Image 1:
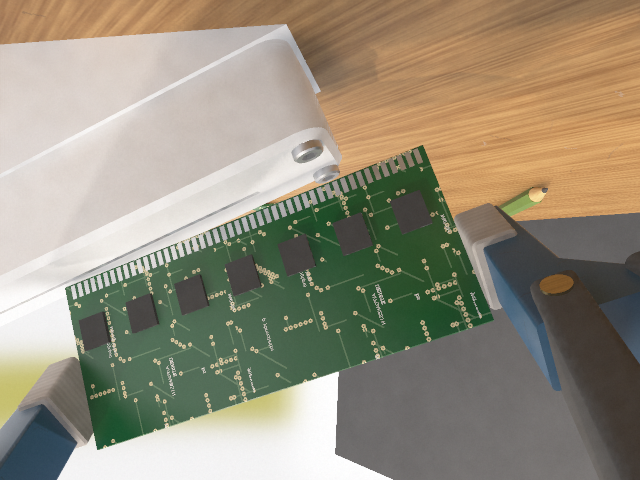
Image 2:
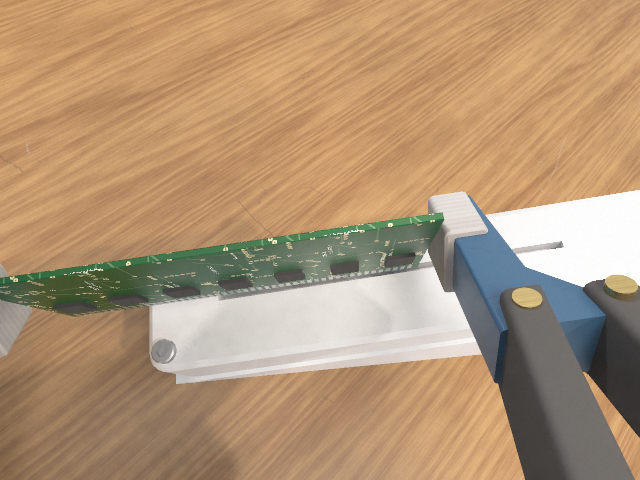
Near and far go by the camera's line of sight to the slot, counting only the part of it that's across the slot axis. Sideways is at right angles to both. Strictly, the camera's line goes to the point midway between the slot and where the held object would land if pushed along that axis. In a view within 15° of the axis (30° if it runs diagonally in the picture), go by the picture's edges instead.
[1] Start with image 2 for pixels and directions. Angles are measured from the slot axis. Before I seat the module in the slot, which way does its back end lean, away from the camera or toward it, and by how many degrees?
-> Toward the camera, by 5 degrees.

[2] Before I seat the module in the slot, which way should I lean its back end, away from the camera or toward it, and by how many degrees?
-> Away from the camera, by 5 degrees.

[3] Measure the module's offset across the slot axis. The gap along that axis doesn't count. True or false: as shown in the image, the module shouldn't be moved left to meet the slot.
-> True

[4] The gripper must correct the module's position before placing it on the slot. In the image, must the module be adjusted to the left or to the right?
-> To the right

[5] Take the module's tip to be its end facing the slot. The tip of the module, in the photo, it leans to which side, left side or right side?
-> left
